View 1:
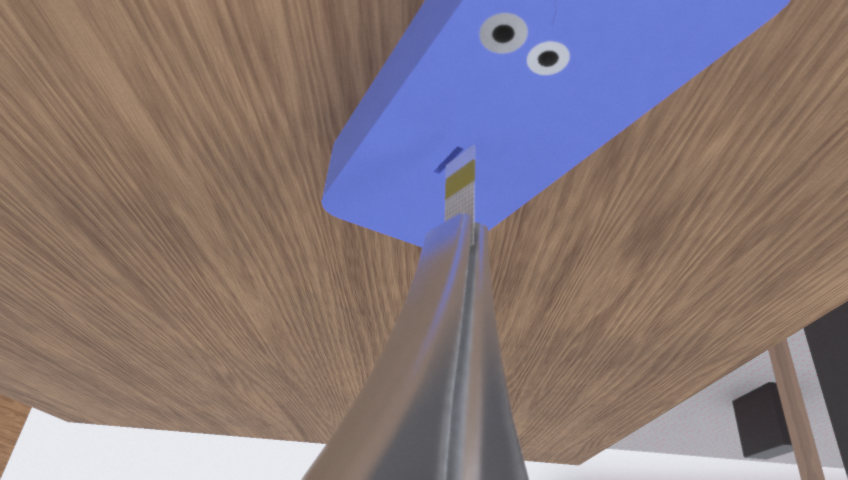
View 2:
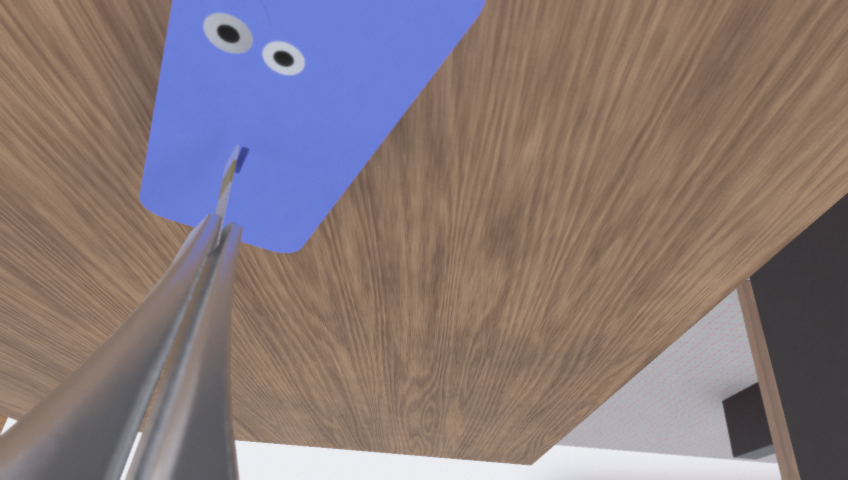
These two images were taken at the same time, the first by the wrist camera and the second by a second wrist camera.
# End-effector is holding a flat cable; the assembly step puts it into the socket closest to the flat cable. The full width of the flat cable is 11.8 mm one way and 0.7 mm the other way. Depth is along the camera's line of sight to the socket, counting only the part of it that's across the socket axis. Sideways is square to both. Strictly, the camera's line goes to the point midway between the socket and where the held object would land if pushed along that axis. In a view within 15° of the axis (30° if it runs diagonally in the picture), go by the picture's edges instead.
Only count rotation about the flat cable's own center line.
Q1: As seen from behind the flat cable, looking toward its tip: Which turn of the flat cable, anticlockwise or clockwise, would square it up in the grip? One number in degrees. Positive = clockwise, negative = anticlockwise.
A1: +8
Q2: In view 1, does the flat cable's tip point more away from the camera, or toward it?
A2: away
